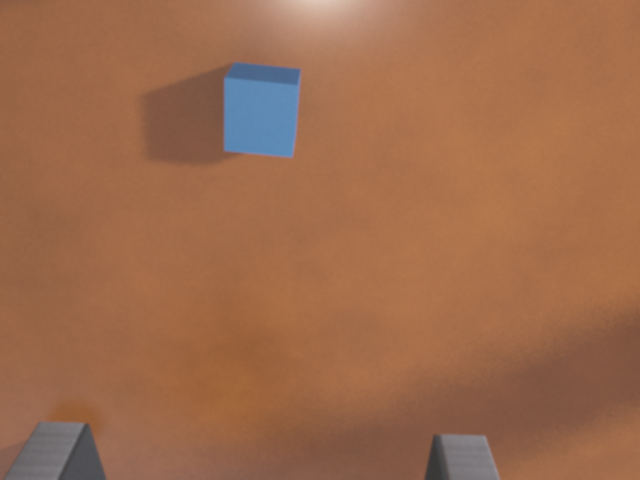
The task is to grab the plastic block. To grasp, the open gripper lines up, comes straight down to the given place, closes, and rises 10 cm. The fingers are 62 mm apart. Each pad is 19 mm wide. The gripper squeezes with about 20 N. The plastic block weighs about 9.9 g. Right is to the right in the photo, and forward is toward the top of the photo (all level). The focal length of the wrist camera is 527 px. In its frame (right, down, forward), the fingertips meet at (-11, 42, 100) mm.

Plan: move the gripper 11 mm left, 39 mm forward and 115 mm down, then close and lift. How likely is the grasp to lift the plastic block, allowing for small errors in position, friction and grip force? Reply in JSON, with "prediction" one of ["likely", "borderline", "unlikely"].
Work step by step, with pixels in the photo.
Open fingertips: (170, 83) and (354, 89)
Their height above the table: 7 mm
Way in: clear.
The fingers overlap it by 14 mm from their tips.
Width at the pads: 22 mm
Once gripped, the pads press on it head-on.
Weight: about 9.9 g
Center of mass: (263, 109), 7 mm horizontally from the middle of where it's gripped
The pads can hold that.
Answer: {"prediction": "likely"}

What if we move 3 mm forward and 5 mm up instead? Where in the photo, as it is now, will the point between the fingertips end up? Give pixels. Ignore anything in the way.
(259, 475)

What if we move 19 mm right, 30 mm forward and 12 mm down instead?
(369, 299)

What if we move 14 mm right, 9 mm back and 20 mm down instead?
(334, 410)

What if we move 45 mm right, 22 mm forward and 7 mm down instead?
(513, 352)
